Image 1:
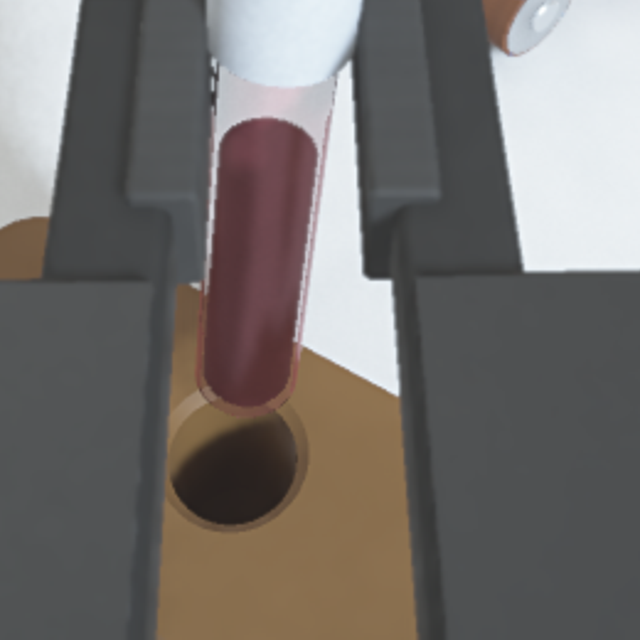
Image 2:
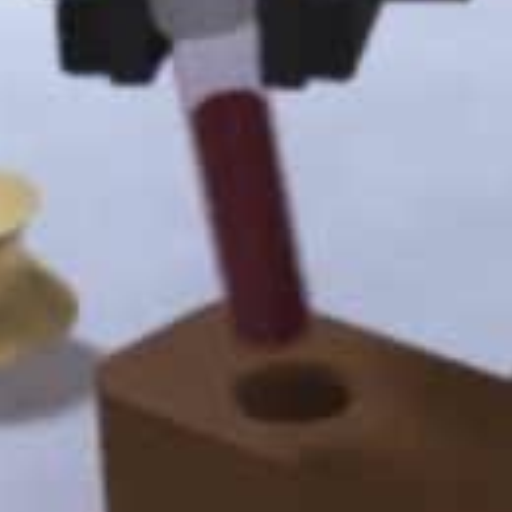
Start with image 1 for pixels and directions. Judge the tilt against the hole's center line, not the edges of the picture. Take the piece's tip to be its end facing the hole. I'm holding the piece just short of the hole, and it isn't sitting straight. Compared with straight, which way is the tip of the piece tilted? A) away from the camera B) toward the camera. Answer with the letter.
B
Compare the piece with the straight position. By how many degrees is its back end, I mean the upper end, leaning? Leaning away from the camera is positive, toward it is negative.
+9°
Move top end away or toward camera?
toward
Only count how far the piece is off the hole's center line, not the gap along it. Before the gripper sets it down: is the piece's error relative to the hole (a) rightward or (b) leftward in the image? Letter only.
a
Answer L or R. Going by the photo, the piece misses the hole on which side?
R
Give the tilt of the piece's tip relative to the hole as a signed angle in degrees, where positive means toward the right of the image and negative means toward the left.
-6°
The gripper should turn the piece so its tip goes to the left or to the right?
So the tip goes to the right.
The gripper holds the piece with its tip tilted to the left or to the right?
The tip is tilted to the left.
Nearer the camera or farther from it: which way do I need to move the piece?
Nearer the camera.
